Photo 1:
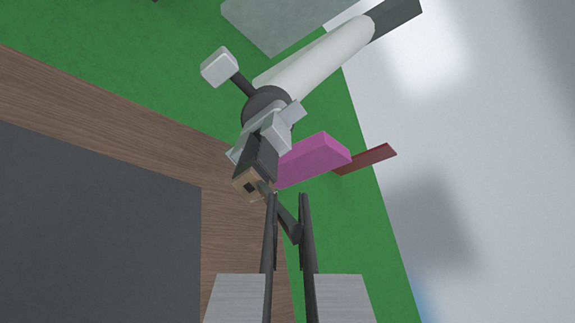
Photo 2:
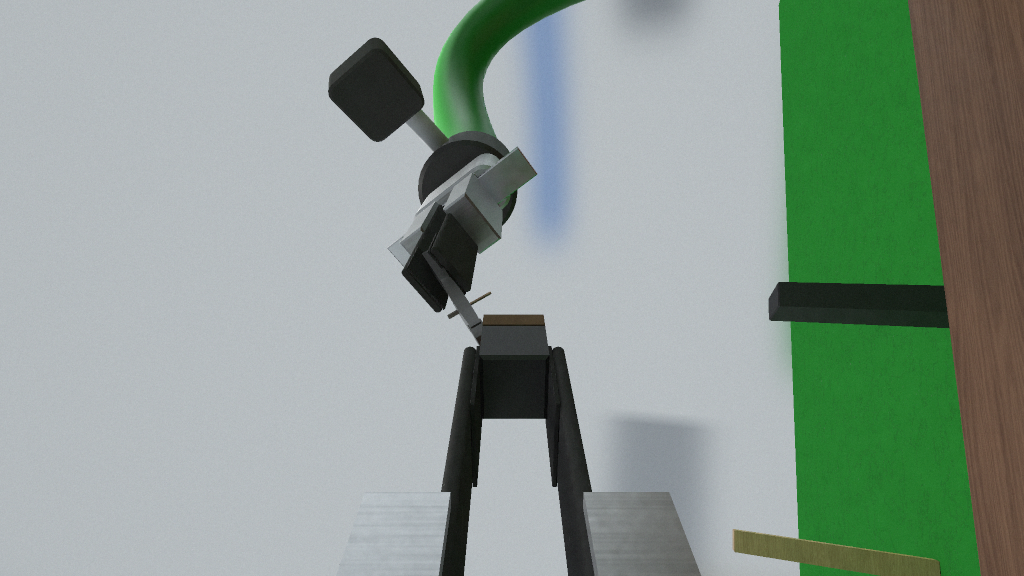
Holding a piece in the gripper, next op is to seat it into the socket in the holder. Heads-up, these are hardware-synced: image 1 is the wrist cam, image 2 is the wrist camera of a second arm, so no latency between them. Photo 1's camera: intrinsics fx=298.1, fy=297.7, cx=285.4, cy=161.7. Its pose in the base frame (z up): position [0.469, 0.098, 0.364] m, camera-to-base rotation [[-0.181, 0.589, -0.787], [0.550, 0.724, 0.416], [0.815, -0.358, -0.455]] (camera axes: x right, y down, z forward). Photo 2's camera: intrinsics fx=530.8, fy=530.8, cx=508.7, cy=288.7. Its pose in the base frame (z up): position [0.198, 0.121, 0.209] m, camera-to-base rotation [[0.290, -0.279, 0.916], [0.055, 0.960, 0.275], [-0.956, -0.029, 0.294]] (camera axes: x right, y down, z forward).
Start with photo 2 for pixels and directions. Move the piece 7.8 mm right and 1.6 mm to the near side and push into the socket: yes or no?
No. Swing the piece's back end 20° right, pivoting on its tip. Turn it 24° counterclockwise, as seen from its back end. Then make that move, and guide it straight in.

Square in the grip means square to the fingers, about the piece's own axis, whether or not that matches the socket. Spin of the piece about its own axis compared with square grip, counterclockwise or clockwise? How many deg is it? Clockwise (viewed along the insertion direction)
counterclockwise, 15°

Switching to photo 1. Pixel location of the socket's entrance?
(249, 187)

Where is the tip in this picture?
(259, 184)

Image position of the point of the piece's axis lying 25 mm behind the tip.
(267, 195)

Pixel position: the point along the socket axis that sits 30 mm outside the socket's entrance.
(243, 212)

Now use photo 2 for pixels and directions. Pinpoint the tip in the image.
(486, 342)

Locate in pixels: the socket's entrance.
(513, 343)

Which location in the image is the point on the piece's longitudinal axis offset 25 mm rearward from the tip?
(463, 308)

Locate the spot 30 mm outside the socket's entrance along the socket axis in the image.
(512, 300)

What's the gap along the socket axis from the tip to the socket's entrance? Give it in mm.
3.0 mm

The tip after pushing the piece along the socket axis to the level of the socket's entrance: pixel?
(485, 347)

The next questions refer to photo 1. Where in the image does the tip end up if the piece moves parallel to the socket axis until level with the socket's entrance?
(259, 182)
